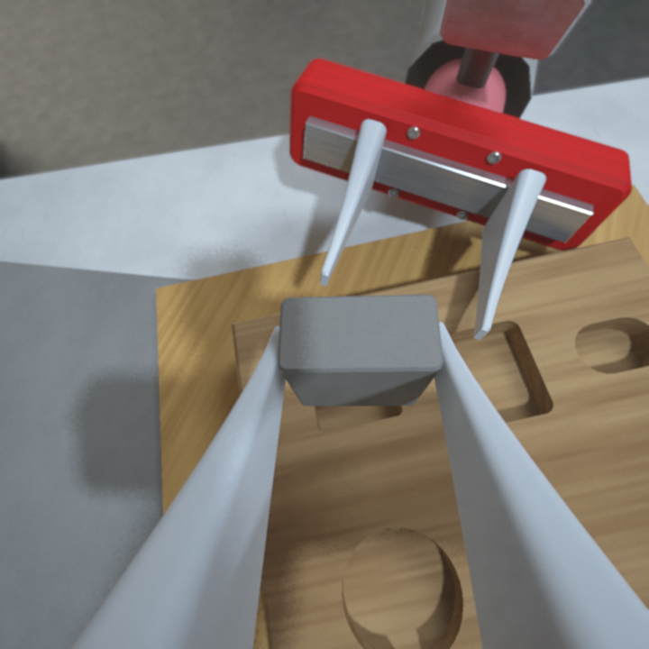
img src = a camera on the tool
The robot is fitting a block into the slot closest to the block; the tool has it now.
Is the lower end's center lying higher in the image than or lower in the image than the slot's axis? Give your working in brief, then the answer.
Lower end at (357, 377), slot at (356, 402)
Gap along the axis ≈ 43.8 mm
Pushed straight in, it lands at (358, 409)
Its miss has a component of 6.9 px down in the image
Scale that way ≈ 2.64 px/mm
Offset = 6.9 / 2.64 = 2.6 mm
So: lower
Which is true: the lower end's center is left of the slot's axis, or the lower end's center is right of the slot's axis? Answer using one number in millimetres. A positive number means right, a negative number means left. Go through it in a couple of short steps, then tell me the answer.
Lower end at (357, 377), slot at (356, 402)
Gap along the axis ≈ 43.8 mm
Pushed straight in, it lands at (358, 409)
Its miss has a component of 1.5 px right
Scale that way ≈ 2.65 px/mm
Offset = 1.5 / 2.65 = 0.6 mm
So: +0.6
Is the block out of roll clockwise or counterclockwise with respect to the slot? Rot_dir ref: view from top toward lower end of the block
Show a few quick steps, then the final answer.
Across its lower end, its midline runs from (302, 377) to (412, 376)
Matched to the slot, that would run from (303, 389) to (410, 365)
So it's rolled about 12° clockwise
So: clockwise
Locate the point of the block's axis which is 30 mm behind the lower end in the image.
(358, 340)
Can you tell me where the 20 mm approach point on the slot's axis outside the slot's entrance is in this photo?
(355, 389)
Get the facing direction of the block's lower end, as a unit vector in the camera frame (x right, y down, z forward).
[0.07, 0.38, 0.92]
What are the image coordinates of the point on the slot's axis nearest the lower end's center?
(355, 368)
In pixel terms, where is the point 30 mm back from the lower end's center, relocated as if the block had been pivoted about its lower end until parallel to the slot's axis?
(356, 338)
